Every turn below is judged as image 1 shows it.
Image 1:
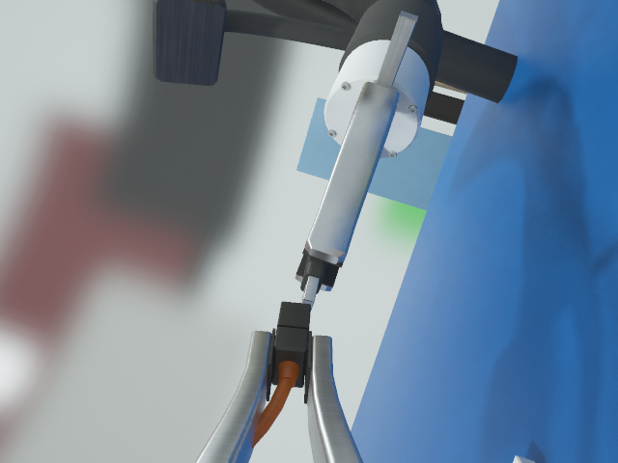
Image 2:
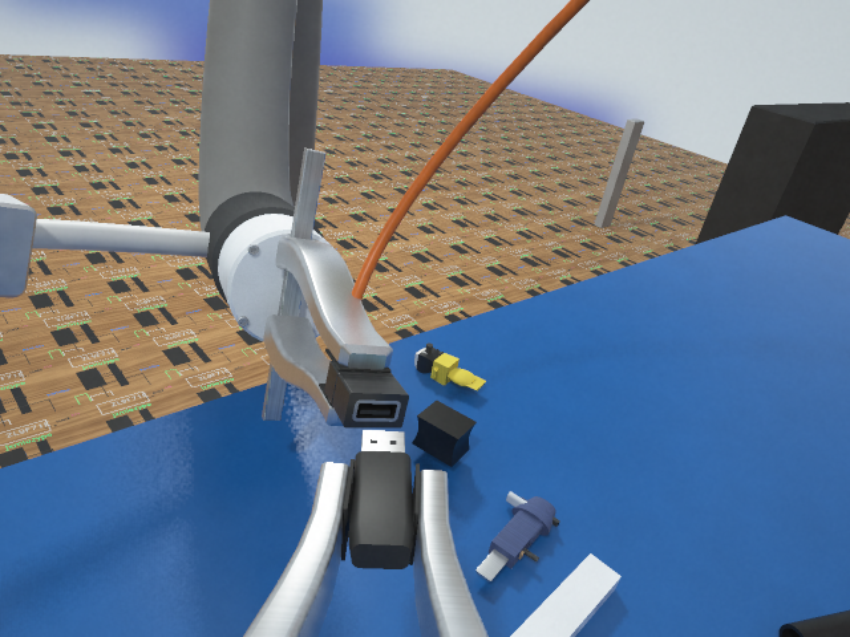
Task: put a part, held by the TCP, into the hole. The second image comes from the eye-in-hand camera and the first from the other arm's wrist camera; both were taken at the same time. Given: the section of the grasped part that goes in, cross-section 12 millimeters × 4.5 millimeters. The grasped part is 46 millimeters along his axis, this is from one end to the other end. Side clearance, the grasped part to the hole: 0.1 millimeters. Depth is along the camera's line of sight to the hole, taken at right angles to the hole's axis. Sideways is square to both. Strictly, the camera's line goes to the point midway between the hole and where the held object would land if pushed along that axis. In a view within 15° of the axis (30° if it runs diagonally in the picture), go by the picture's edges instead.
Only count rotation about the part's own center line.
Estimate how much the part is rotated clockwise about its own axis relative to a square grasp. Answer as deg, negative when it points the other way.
0
